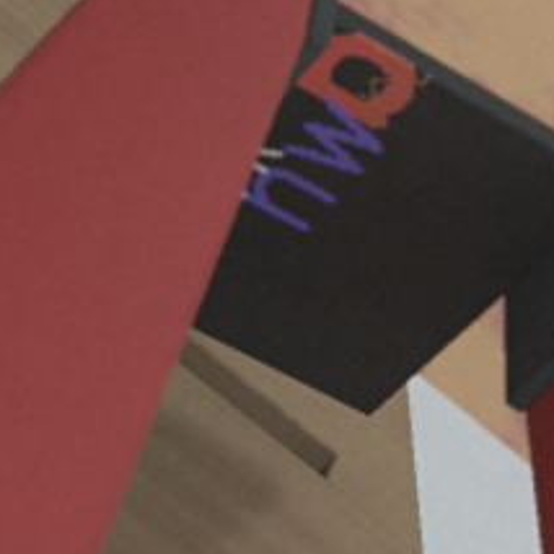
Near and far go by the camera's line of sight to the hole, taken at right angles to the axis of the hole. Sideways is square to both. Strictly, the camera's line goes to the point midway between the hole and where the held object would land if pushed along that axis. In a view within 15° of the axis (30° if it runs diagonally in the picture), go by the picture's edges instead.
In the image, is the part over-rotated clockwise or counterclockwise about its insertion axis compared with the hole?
counterclockwise

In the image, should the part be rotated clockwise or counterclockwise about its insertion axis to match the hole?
clockwise

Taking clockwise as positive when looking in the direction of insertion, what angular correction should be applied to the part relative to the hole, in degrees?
14°

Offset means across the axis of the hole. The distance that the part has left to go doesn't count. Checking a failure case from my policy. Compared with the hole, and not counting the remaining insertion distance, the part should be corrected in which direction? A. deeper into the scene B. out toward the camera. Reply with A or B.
A

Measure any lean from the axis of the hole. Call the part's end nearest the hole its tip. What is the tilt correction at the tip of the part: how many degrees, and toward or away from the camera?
10° toward the camera

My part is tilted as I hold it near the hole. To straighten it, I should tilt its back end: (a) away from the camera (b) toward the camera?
a

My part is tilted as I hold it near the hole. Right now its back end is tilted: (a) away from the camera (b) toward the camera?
b
